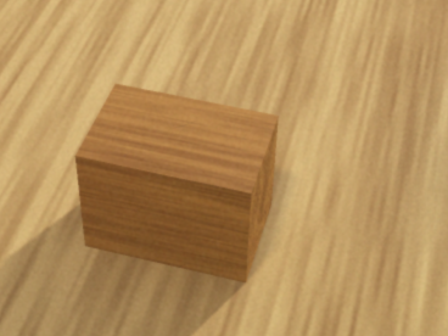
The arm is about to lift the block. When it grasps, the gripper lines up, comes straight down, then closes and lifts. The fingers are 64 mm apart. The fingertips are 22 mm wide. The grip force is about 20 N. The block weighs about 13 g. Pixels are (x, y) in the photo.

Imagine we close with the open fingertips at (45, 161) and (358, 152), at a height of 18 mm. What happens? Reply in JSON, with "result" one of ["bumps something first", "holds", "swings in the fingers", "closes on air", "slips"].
{"result": "holds"}
